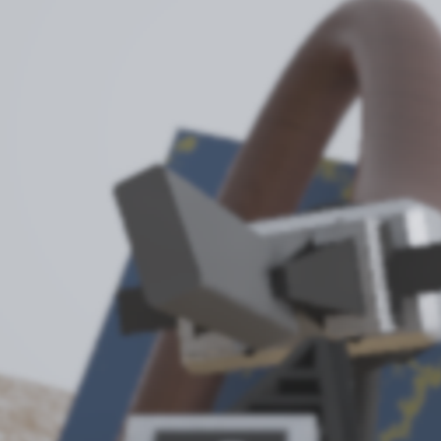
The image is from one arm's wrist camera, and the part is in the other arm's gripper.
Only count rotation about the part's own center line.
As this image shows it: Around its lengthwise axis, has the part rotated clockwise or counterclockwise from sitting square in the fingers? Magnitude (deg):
Counterclockwise, 17 degrees
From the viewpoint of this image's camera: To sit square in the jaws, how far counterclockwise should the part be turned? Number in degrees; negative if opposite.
-17
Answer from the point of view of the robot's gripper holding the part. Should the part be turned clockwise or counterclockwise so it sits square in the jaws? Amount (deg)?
Counterclockwise, 17 degrees
